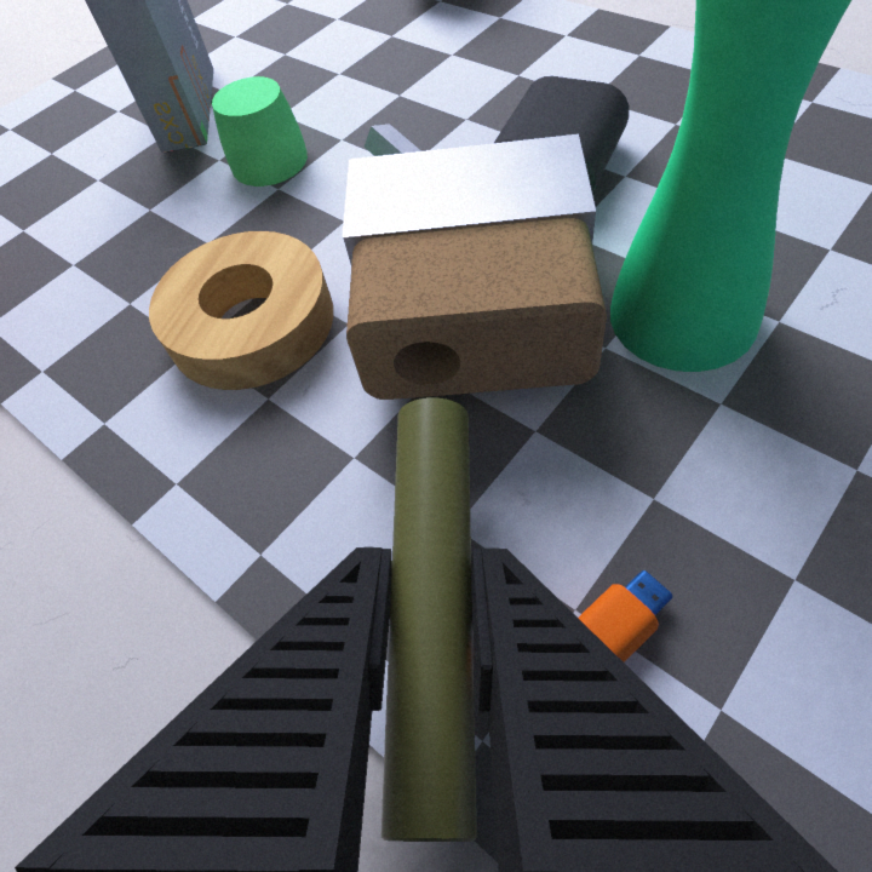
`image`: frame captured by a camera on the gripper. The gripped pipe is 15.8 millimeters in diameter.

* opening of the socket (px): (427, 364)
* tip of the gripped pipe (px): (433, 417)
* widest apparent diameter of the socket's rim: 67 px
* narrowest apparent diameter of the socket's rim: 43 px
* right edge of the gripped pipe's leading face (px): (468, 417)
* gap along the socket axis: 18 mm
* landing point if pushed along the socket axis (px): (432, 356)
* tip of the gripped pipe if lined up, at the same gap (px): (427, 424)

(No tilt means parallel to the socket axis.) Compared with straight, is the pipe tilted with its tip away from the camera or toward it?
It's tilted with its tip toward the camera.

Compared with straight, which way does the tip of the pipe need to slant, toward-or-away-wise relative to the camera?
Away from the camera

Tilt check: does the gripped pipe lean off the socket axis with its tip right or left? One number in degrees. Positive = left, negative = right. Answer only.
-1.3

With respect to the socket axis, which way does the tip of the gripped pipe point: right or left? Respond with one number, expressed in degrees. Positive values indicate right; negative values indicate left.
1.3

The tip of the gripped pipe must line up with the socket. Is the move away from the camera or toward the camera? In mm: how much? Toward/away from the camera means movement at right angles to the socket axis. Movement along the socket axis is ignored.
away, 3 mm
